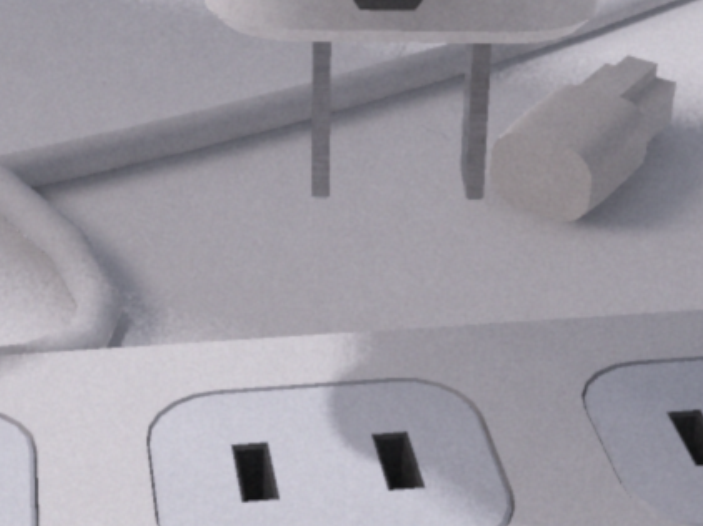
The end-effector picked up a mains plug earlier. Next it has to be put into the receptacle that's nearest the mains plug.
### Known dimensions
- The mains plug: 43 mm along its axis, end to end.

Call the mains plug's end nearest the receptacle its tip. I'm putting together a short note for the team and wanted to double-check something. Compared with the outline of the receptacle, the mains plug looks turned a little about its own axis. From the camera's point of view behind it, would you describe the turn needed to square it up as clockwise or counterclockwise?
Counterclockwise

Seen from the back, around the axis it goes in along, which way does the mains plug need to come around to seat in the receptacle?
Counterclockwise

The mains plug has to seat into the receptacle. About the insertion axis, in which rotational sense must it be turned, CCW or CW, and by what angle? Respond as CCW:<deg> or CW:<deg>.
CCW:9

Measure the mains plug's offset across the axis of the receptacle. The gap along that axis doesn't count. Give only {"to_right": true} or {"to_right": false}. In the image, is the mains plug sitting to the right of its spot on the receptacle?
{"to_right": true}

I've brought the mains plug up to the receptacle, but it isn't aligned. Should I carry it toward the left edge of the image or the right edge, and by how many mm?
The left edge, 5 mm

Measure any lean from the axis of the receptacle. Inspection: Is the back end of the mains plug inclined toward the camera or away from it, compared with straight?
The back end is inclined 6° away from the camera.

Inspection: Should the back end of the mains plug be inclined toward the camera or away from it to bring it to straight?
The back end should be inclined 6° toward the camera.

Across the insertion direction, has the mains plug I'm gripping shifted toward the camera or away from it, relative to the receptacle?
It has shifted away from the camera.

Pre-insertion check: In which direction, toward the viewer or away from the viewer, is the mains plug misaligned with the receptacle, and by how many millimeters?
Away from the viewer, 7 mm
